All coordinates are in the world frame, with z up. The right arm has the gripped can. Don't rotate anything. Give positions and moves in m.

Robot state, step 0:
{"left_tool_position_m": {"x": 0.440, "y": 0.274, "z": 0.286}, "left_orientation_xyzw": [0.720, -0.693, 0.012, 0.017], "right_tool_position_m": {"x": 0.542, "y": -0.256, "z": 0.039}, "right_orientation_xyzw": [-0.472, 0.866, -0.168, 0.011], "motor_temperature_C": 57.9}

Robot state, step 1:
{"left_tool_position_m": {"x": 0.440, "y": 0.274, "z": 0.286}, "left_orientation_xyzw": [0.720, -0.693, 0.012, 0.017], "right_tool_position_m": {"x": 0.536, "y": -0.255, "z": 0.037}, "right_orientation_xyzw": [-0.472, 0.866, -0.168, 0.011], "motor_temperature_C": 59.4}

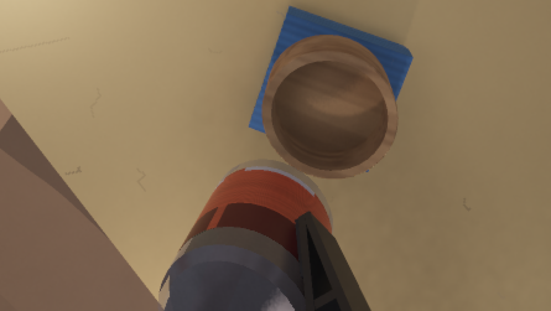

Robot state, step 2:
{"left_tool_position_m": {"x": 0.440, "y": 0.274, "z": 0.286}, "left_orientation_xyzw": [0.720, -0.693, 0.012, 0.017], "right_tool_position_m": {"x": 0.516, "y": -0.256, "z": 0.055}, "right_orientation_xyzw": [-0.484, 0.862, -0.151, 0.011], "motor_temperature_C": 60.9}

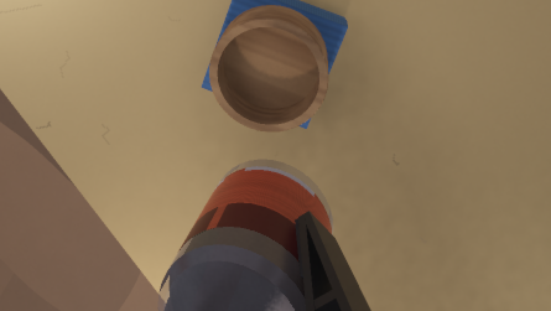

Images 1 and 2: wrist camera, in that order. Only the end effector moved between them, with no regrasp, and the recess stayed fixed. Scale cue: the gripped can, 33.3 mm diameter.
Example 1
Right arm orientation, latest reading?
[-0.484, 0.862, -0.151, 0.011]
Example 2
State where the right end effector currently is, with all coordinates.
{"x": 0.516, "y": -0.256, "z": 0.055}
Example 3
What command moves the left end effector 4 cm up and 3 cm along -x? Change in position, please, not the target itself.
{"x": -0.030, "y": 0.000, "z": 0.040}
